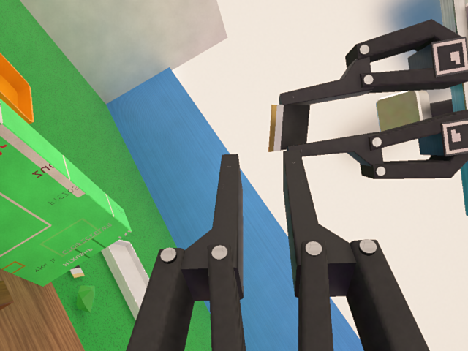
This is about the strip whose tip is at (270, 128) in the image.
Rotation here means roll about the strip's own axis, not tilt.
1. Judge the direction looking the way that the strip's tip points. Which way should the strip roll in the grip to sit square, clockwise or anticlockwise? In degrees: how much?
clockwise, 15 degrees
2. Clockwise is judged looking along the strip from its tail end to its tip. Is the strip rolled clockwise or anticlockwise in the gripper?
anticlockwise
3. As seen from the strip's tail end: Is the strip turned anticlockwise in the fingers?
yes
